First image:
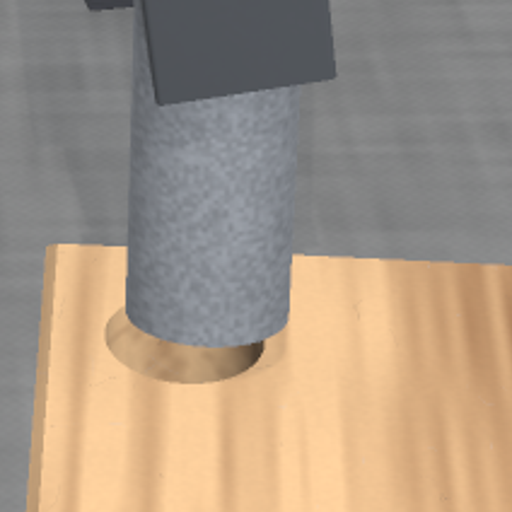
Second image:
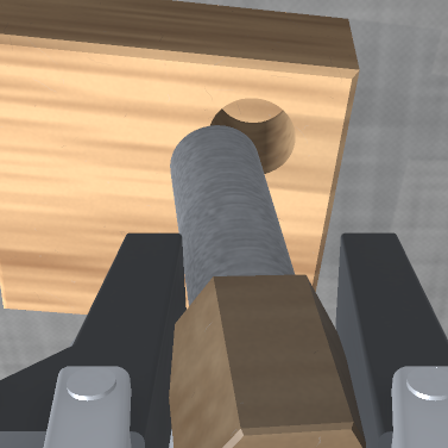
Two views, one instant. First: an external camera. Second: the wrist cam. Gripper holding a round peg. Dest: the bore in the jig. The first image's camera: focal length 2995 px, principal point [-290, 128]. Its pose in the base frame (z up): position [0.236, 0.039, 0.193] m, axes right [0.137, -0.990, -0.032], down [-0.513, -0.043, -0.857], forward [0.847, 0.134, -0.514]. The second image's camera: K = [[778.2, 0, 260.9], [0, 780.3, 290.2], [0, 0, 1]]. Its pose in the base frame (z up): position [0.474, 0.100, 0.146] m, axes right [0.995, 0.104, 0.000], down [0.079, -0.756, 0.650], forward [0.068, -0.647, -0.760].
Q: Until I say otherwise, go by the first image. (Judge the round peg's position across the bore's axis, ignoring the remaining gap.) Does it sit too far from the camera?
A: No.
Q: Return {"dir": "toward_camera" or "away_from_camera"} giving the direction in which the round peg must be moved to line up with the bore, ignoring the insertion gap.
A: {"dir": "away_from_camera"}
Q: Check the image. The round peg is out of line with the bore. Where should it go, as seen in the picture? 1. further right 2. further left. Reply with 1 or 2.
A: 2
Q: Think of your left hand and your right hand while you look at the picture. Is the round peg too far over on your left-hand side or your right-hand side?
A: It's too far over on the right-hand side.
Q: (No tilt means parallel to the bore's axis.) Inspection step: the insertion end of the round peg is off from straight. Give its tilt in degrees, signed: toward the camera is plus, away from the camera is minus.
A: 9°
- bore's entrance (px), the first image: [184, 337]
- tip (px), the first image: [206, 311]
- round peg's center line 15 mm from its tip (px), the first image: [212, 165]
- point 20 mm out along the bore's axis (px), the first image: [194, 162]
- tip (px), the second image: [214, 165]
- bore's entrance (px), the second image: [251, 138]
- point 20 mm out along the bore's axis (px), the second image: [250, 202]
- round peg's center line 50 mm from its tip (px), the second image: [261, 378]
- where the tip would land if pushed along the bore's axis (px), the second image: [216, 143]
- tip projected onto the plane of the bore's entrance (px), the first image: [202, 374]
